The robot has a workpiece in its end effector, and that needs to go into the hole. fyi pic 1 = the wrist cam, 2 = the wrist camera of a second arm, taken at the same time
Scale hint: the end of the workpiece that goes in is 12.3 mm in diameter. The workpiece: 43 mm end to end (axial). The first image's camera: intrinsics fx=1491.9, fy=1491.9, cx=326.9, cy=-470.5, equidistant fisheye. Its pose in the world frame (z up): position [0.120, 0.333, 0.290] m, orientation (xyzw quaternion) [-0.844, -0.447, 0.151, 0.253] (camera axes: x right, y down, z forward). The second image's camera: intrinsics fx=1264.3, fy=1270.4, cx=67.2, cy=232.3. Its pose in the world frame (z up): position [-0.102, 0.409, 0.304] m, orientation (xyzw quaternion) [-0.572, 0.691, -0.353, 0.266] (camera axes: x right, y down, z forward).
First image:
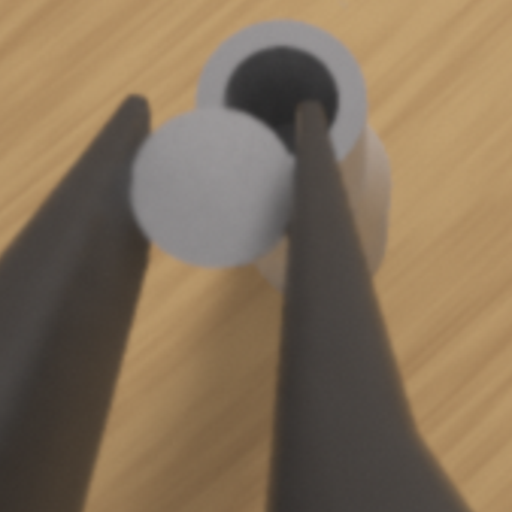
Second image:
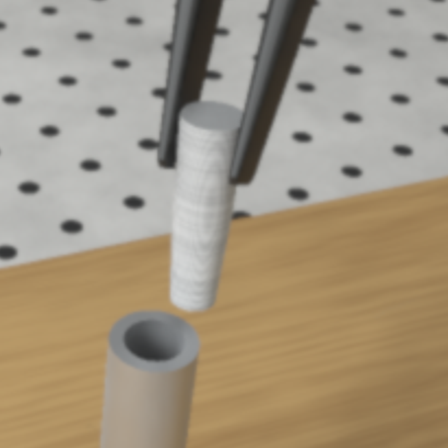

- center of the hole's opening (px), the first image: (281, 100)
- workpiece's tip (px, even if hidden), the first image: (240, 213)
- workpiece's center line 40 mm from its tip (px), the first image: (215, 190)
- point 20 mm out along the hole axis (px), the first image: (269, 57)
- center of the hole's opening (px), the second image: (154, 340)
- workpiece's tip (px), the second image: (192, 297)
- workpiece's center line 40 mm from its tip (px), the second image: (211, 131)
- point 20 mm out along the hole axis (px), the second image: (162, 265)
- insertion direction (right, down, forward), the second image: [-0.04, 0.79, 0.61]
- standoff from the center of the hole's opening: 2.6 mm
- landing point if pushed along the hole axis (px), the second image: (191, 307)
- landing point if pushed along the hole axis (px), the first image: (242, 217)
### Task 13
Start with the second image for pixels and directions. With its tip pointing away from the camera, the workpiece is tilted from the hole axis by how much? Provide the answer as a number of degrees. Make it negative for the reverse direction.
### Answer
-6
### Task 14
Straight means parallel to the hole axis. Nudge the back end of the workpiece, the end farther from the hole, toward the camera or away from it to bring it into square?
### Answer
Toward the camera
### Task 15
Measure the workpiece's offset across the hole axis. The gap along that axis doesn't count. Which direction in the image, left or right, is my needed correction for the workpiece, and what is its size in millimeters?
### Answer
Left, 7.0 mm
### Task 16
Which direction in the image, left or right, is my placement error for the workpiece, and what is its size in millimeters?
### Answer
Right, 7.0 mm
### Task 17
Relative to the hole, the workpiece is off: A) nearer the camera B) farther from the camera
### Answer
B
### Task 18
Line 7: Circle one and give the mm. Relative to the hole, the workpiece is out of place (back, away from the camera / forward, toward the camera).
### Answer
Back, away from the camera, 12.0 mm
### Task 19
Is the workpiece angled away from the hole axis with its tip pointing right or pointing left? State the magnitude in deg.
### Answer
right, 1°
